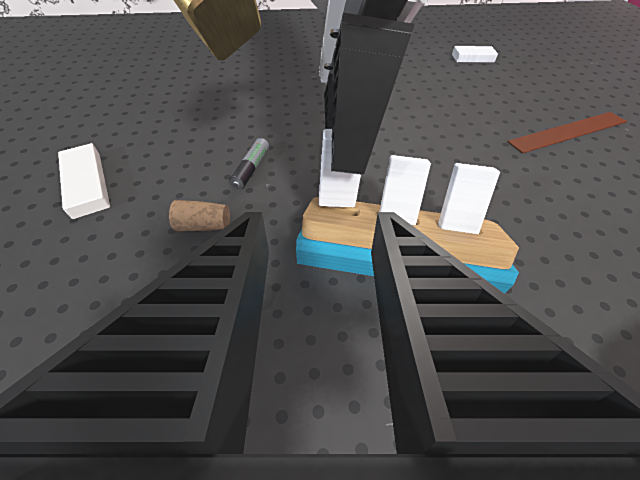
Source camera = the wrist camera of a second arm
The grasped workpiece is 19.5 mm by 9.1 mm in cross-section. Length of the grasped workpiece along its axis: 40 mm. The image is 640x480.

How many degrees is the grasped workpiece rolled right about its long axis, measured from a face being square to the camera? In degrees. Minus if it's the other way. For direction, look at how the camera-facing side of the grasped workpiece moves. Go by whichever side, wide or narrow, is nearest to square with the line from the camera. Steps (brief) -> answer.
Across its tip, its midline runs from [319, 201] to [353, 202]
Square to the camera, that would run from [320, 199] to [353, 203]
So it's rolled about 7° right
Final answer: 7
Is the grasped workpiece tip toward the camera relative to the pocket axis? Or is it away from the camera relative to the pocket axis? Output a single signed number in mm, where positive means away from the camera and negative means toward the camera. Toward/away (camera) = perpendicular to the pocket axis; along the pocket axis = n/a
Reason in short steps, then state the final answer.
Tip at [336, 201], pocket at [338, 209]
Gap along the axis ≈ 4.7 mm
Pushed straight in, it lands at [335, 209]
Its miss has a component of 0.6 px toward the camera
Scale that way ≈ 0.63 px/mm
Offset = 0.6 / 0.63 = 1.0 mm
Final answer: -1.0
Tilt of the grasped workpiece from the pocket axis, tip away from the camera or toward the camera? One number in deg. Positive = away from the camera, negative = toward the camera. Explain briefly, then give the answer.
Tip at [336, 201]
10 mm back along its center line: [338, 187]
If it were straight, that would be at [338, 183]
The difference has a component of 2.0 px toward the camera
At about 0.53 px/mm, that's 2.0 / 0.53 = 3.8 mm
Its tail end leans asin(3.8 / 10) = 22° that way, so its tip points away from the camera
Final answer: 22
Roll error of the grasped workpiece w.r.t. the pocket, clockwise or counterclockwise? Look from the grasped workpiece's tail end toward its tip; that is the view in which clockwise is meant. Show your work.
Across its tip, its midline runs from [319, 201] to [353, 202]
Matched to the pocket, that would run from [320, 199] to [353, 204]
So it's rolled about 11° counterclockwise
Final answer: Counterclockwise
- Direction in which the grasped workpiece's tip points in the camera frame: [-0.05, 0.67, 0.74]
